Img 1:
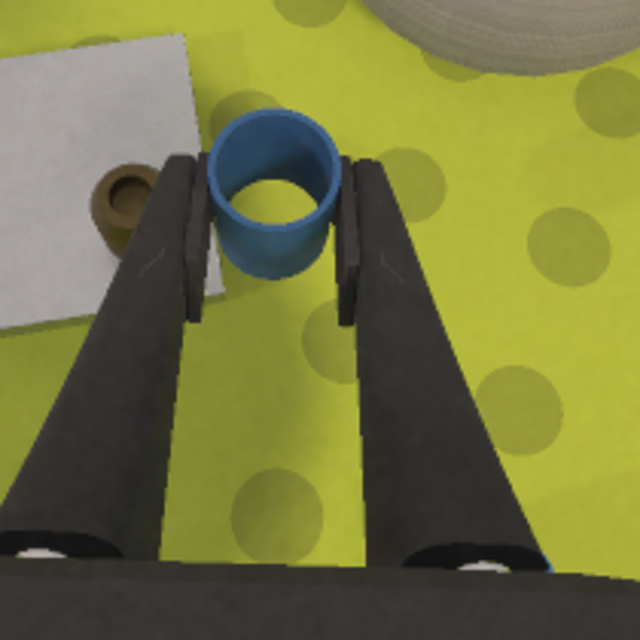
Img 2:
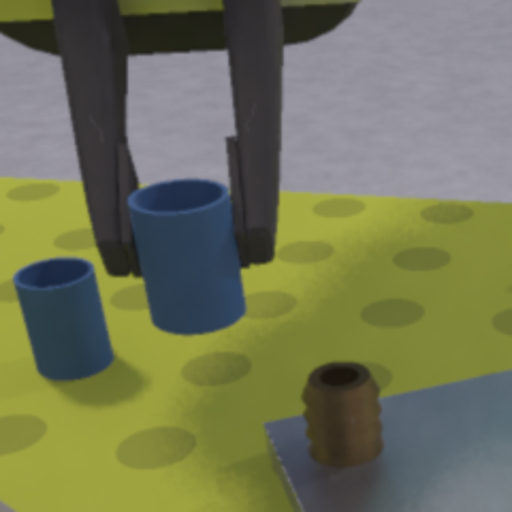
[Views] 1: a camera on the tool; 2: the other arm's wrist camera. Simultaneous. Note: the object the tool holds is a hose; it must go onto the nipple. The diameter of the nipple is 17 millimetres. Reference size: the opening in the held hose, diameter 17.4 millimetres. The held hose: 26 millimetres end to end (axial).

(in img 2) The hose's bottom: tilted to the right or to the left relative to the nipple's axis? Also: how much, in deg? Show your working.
Bottom at [199, 314]
20 mm back along its center line: [183, 225]
If it were straight, that would be at [183, 225]
The difference has a component of 0.0 px to the right
At about 5.12 px/mm, that's 0.0 / 5.12 = 0.0 mm
Its top leans asin(0.0 / 20) = 0° that way
So: 0°
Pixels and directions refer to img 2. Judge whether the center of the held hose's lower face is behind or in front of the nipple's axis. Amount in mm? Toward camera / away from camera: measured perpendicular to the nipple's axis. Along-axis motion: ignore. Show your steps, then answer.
Img 2: bottom at [199, 314], nipple at [339, 376]
Img 1: bottom at [272, 226], nipple at [130, 195]
Let g be the gap along the axis, d the offset away from img 2's camera, and s the offset to the right in img 2
s ≈ -27.1 mm
In img 2 it looks 15.7 mm out along the axis: 0.87 g + 0.49 d + 0.03 s = 15.7
In img 1 it looks -13.9 mm out along the axis: 0.38 g - 0.85 d + 0.35 s = -13.9
Solving: g = 12.8 mm, d = 10.9 mm
So: 10.9 mm behind
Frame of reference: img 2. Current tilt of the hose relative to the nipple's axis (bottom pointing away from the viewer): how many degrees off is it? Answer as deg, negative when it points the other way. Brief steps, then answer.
If it were straight, the hose would be seen about 64° from end-on
It's seen about 64° from end-on
Its top leans 64 - 64 = 0°
So: 0
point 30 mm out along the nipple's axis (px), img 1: [103, 128]
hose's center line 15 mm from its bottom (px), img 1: [273, 195]
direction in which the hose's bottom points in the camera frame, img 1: [-0.01, 0.34, 0.94]
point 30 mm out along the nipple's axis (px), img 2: [325, 245]
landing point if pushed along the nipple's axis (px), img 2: [208, 367]
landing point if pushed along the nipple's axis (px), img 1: [272, 248]
